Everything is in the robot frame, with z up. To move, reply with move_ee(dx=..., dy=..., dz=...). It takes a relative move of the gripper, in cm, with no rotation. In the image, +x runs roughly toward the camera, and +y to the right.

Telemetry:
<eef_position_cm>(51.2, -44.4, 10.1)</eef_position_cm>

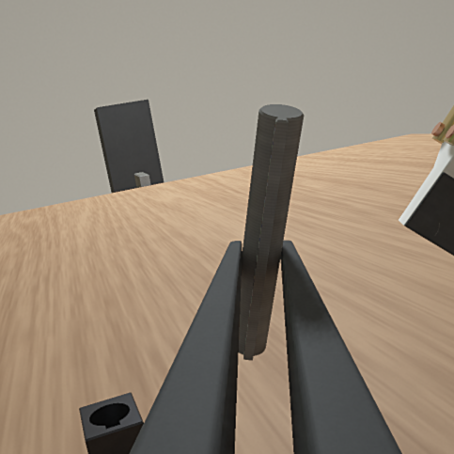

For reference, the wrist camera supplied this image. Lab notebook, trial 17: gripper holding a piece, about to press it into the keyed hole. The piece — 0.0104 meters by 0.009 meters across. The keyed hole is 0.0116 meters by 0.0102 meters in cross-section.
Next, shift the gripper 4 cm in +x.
move_ee(dx=4.0, dy=0.0, dz=0.0)
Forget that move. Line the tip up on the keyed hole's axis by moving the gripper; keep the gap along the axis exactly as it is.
move_ee(dx=1.0, dy=-3.6, dz=0.0)
